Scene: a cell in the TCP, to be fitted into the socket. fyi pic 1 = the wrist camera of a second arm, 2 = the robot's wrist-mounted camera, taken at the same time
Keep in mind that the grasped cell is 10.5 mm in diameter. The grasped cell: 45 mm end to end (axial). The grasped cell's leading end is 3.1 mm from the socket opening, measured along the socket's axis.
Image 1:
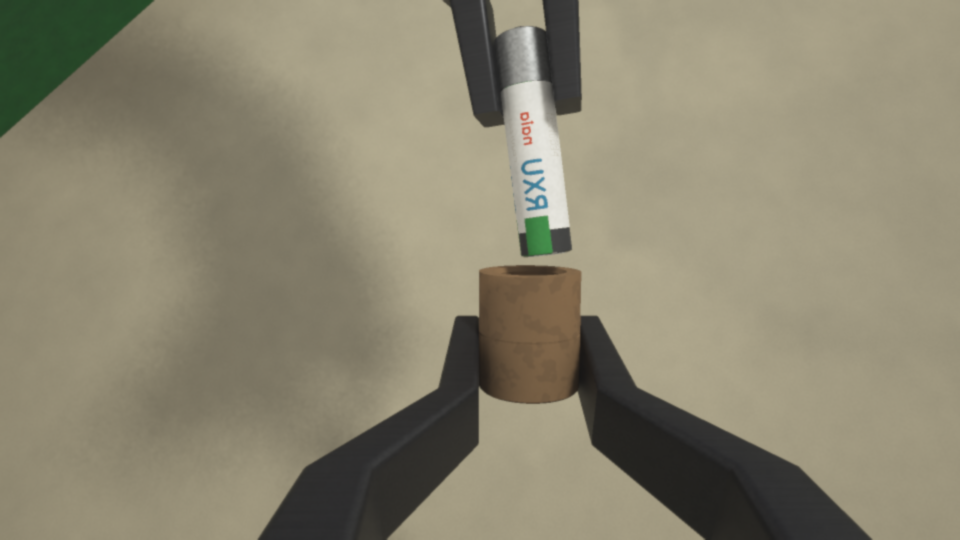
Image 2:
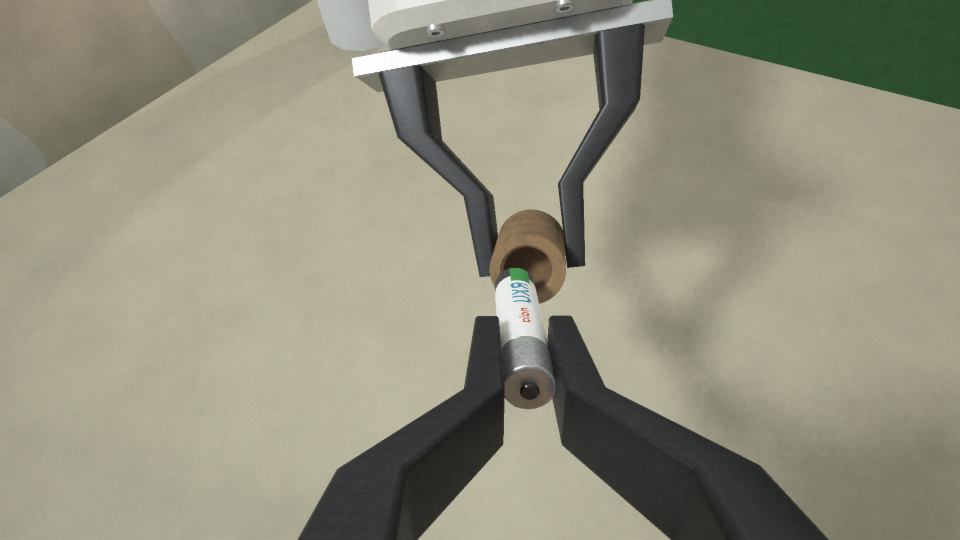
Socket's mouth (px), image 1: (529, 270)
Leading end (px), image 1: (546, 254)
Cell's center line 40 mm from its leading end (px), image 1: (522, 56)
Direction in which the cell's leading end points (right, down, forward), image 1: [0.13, 0.99, 0.05]
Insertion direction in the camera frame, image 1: [0.00, 0.99, 0.12]
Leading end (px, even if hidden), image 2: (514, 285)
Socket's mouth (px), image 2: (527, 270)
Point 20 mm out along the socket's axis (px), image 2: (523, 303)
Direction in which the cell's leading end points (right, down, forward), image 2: [-0.01, -0.42, 0.91]
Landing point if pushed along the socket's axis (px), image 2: (515, 280)
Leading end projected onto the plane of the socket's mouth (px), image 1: (546, 269)
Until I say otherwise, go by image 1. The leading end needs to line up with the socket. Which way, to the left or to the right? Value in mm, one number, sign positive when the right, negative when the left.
-3.4
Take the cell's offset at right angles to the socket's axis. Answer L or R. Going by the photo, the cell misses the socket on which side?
R
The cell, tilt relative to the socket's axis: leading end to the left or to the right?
Right
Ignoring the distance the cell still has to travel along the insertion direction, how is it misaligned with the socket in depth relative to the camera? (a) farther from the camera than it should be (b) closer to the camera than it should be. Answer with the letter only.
a
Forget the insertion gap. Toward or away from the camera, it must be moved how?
Toward the camera
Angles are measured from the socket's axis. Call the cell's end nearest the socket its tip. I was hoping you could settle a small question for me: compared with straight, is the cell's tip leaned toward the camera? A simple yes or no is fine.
Yes
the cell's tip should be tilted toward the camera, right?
no
